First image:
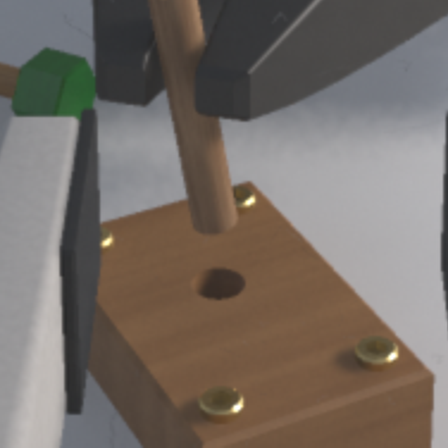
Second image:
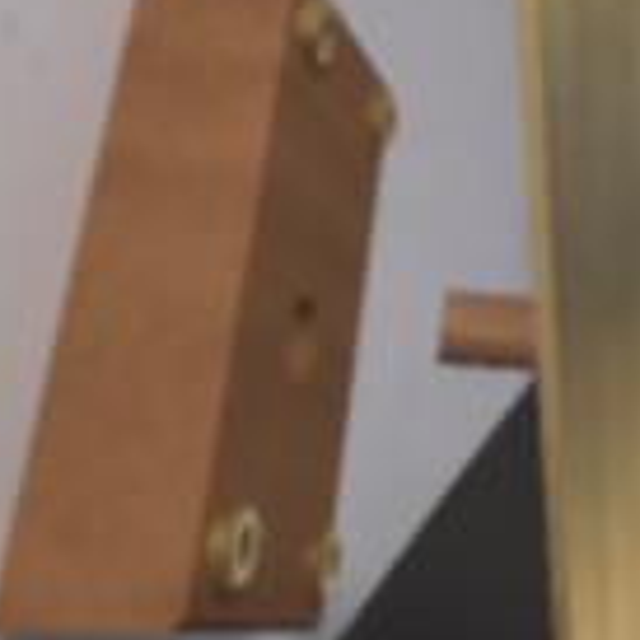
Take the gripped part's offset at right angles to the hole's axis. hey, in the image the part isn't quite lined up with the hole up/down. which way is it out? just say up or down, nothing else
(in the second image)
up
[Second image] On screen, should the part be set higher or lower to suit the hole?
lower
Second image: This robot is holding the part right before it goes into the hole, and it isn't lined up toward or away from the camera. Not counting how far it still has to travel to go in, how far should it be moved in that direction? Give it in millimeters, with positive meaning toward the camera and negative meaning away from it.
+1.5 mm
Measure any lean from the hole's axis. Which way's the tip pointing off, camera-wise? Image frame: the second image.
Toward the camera.
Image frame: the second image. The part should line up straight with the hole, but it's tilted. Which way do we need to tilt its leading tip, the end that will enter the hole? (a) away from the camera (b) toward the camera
a
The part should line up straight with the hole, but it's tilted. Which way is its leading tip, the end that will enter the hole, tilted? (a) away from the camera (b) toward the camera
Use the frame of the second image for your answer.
b
